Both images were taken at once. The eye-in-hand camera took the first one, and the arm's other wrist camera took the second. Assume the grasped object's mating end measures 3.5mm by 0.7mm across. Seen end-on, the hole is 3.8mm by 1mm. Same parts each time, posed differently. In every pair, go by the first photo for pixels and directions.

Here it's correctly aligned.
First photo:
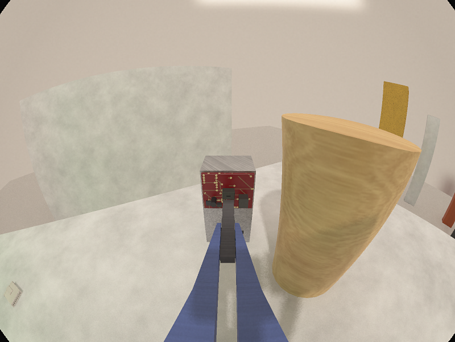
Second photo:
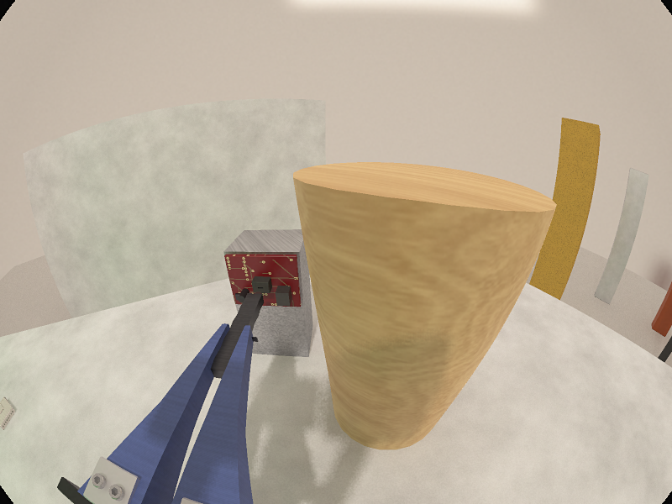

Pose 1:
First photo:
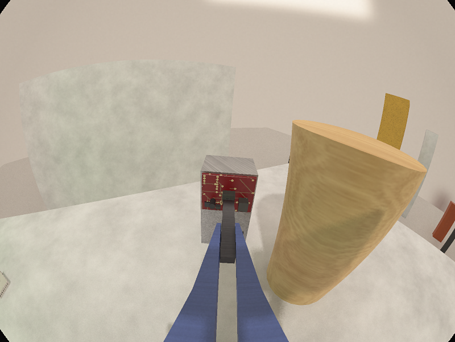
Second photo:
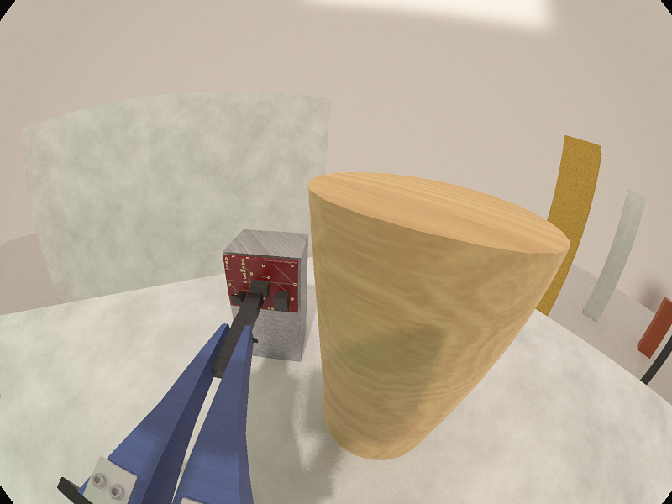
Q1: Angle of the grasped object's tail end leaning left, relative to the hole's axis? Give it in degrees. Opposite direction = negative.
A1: 0

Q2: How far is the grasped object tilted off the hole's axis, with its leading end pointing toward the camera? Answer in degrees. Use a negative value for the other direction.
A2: 0

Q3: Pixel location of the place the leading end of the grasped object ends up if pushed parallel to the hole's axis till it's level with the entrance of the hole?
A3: [228, 198]

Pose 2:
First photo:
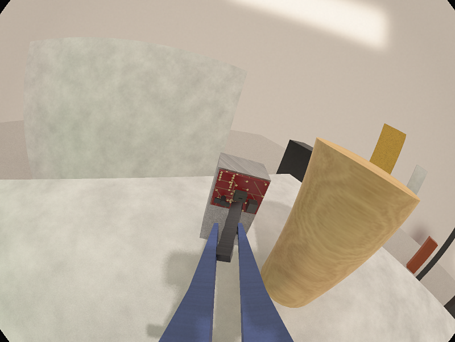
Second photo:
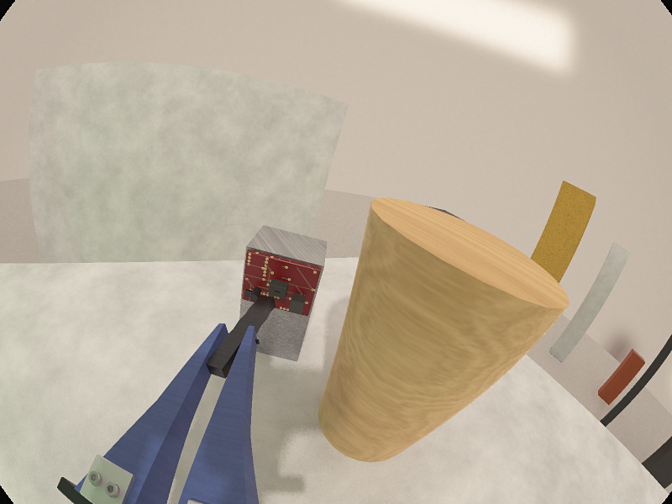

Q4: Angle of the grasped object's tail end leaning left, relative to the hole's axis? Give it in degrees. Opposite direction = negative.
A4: +10

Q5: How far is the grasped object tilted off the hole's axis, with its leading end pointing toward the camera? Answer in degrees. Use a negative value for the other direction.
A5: -4

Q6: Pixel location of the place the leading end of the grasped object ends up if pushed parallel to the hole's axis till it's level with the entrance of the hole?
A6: [237, 197]

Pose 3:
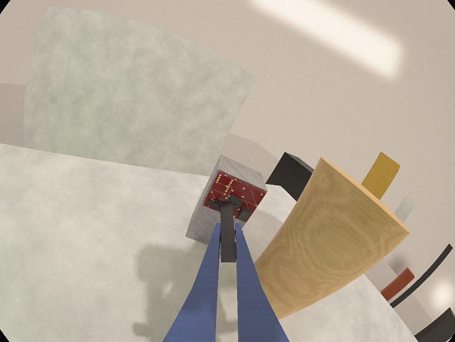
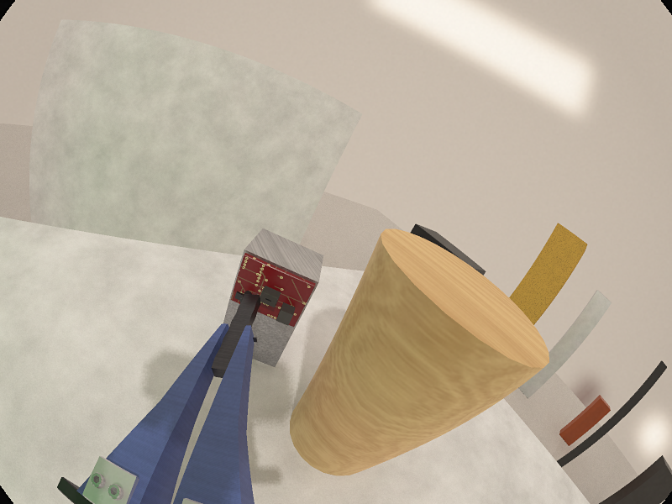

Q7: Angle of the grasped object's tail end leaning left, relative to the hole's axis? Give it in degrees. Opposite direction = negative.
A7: -4

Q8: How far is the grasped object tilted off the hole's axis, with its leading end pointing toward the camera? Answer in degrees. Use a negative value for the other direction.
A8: -1

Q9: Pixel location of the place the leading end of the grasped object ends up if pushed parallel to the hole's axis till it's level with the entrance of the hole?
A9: [225, 199]

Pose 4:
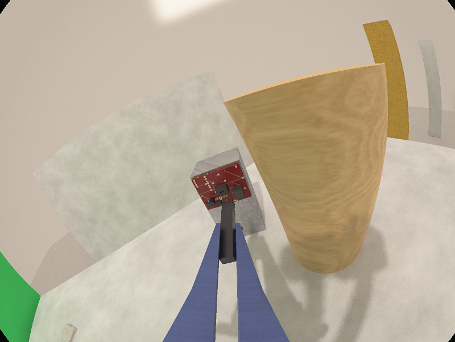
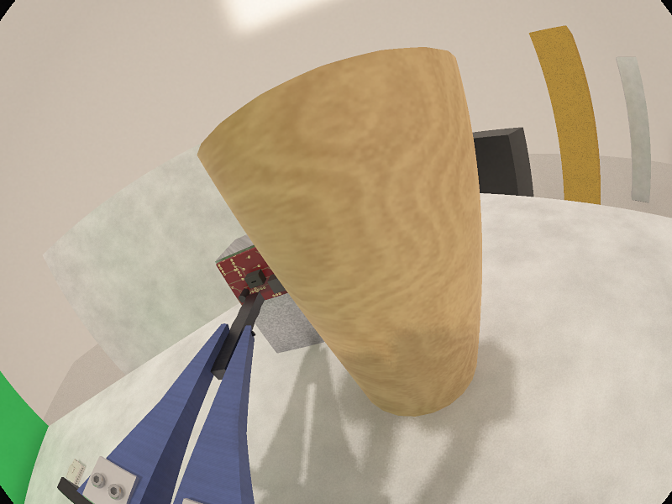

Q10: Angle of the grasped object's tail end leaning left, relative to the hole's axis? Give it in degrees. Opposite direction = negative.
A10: 0

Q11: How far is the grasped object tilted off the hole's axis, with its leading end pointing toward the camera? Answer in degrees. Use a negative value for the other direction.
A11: 0

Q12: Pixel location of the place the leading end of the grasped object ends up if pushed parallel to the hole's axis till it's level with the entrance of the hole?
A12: [228, 192]

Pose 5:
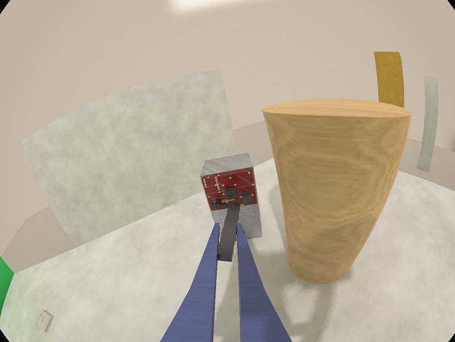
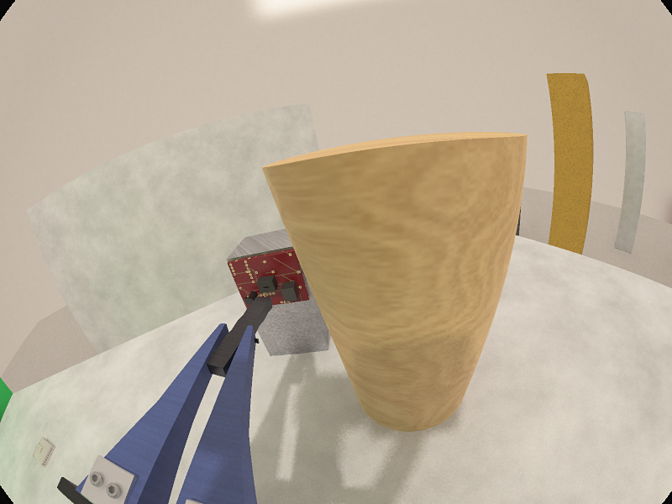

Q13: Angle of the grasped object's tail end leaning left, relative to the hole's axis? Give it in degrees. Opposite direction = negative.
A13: +8

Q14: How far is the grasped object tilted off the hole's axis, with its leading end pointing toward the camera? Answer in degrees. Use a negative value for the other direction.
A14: -5

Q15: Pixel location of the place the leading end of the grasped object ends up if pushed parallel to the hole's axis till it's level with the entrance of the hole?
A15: [235, 196]
